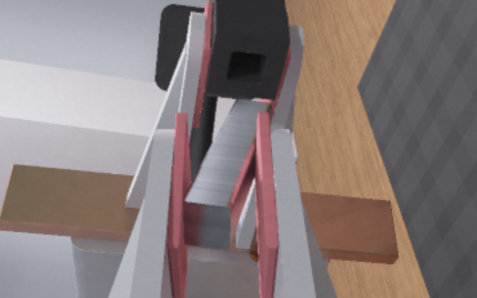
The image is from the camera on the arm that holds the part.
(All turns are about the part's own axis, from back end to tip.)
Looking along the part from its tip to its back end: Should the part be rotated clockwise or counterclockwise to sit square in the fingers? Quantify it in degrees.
clockwise, 2°
